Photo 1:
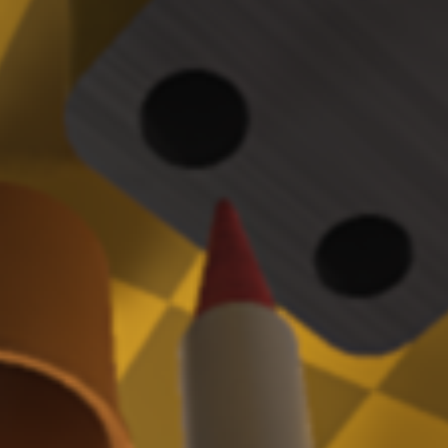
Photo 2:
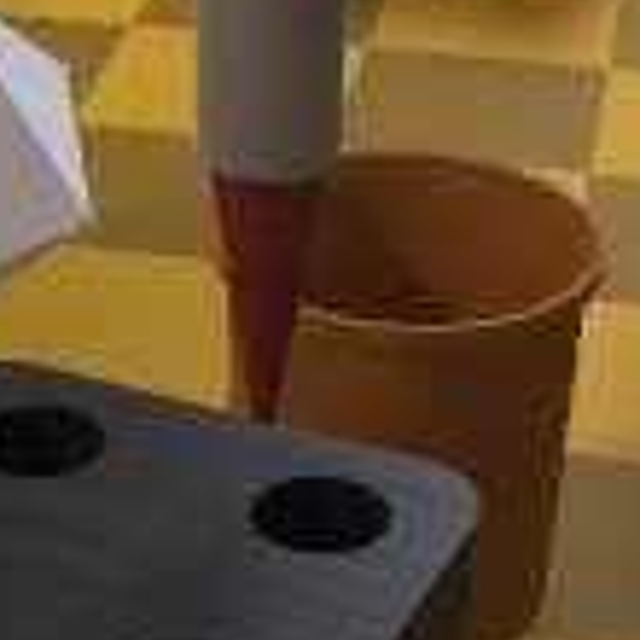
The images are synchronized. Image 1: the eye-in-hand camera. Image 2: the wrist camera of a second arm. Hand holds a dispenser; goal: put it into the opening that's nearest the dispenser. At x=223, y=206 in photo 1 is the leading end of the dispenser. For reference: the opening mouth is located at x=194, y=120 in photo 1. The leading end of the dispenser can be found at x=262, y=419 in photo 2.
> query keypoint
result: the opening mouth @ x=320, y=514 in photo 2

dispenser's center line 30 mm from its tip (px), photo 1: x=243, y=403
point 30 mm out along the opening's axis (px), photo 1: x=209, y=305
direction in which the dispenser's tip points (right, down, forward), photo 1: [-0.08, -0.73, 0.68]
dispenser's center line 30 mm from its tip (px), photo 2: x=270, y=60
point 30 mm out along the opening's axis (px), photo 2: x=333, y=158
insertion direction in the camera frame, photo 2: [0.01, 0.87, 0.50]
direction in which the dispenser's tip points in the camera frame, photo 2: [0.01, 0.87, 0.50]
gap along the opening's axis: 5.2 mm
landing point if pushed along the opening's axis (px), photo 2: x=261, y=475
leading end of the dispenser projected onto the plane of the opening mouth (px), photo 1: x=221, y=177

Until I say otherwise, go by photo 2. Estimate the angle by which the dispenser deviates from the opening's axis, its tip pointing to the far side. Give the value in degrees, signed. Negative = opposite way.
0

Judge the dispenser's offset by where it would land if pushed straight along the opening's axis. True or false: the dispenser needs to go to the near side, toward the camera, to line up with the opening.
True

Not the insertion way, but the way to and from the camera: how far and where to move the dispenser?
5.2 mm closer to the camera

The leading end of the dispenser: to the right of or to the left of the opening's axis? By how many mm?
left, 4.7 mm
